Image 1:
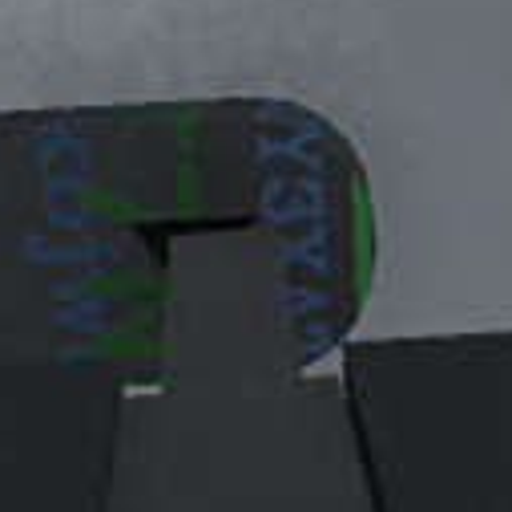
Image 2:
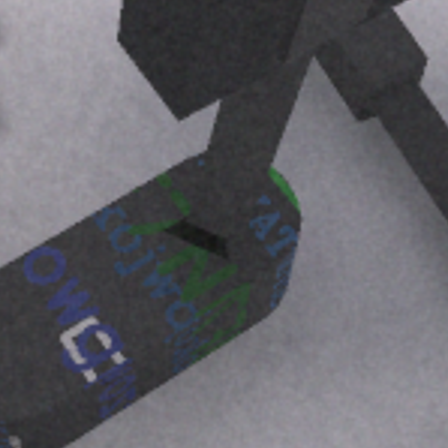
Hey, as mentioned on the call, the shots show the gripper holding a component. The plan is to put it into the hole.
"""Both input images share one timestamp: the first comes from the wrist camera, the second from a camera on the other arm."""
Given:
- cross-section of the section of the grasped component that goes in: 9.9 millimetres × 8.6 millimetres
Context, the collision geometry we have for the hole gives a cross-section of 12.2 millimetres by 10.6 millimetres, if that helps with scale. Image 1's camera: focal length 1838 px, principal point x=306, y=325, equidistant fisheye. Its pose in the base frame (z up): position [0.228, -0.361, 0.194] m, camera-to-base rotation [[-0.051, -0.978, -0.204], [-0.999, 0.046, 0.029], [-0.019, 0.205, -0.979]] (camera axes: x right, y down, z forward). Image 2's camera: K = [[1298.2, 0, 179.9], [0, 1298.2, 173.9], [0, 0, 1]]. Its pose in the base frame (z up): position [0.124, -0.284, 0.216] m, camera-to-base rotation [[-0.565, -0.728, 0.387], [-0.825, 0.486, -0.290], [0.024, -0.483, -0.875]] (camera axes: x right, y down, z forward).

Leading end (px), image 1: x=225, y=260
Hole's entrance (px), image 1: x=196, y=255
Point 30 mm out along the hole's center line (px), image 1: x=166, y=319
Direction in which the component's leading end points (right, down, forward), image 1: [-0.06, -0.26, 0.96]
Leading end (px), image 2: x=220, y=220
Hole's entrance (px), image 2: x=204, y=228
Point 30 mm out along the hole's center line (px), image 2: x=212, y=137
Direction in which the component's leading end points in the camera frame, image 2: [-0.12, 0.47, 0.87]
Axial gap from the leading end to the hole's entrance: 1 mm
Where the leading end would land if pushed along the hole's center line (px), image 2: x=219, y=222
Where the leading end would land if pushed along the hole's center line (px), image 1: x=226, y=259

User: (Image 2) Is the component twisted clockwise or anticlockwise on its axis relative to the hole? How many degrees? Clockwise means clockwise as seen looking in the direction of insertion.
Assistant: 3° anticlockwise

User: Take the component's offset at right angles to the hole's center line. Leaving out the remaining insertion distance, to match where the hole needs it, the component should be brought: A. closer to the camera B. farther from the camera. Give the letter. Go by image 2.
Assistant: A

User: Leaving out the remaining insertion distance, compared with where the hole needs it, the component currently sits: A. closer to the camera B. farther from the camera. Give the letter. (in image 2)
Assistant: B

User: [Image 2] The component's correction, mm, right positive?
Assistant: -3 mm

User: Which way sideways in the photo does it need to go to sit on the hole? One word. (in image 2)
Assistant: left

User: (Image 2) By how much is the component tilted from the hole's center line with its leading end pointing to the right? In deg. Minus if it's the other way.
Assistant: -6

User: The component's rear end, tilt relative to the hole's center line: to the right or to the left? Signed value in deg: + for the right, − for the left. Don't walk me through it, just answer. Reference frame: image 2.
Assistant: 6
